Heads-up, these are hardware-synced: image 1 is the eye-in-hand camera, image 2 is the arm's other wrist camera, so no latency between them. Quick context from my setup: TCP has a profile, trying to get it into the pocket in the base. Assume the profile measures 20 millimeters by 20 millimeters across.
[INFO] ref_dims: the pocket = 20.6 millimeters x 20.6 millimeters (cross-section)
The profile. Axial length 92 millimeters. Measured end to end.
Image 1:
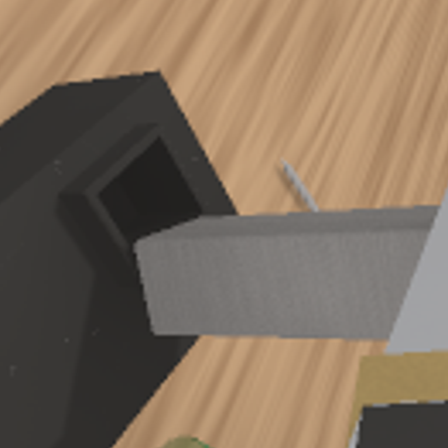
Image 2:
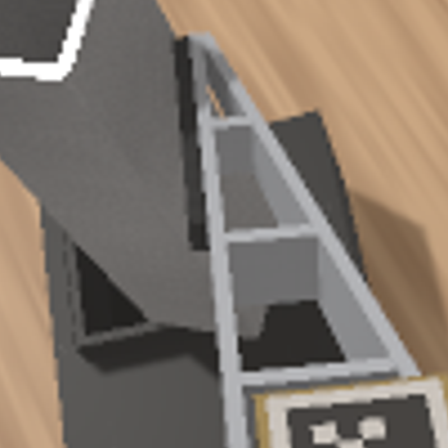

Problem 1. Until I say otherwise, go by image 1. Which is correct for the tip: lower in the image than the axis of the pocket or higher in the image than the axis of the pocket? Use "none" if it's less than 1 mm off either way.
lower
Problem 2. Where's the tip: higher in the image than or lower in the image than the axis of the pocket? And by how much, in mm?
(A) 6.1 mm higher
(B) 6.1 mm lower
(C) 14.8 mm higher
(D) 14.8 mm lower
D
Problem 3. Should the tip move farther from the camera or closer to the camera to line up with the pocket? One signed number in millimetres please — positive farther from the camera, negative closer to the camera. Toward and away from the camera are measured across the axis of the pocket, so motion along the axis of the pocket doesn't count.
-4.4
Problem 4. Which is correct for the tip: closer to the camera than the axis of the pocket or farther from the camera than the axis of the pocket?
farther
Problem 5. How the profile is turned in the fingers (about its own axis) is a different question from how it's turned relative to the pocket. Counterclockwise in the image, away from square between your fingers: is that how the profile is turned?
No
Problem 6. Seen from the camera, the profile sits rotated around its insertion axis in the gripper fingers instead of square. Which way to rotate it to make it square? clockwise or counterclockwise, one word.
counterclockwise
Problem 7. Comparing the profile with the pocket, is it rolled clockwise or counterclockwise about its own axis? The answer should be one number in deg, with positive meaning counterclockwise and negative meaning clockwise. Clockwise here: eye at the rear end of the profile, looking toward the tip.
-24
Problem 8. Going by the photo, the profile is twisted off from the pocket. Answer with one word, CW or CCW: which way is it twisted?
CW
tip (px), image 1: (180, 274)
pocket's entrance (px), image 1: (153, 204)
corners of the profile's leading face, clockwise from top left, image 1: (133, 241), (205, 215), (222, 303), (153, 336)
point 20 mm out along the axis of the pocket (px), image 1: (226, 200)
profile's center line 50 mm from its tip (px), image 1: (376, 270)
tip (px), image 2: (216, 274)
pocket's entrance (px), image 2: (135, 269)
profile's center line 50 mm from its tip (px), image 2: (125, 150)
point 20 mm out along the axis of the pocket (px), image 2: (100, 225)
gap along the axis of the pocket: 3.1 mm
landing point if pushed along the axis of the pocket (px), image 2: (220, 280)
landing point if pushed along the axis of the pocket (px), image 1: (169, 274)
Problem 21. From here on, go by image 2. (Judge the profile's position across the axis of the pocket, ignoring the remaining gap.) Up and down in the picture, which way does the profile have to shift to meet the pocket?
Up
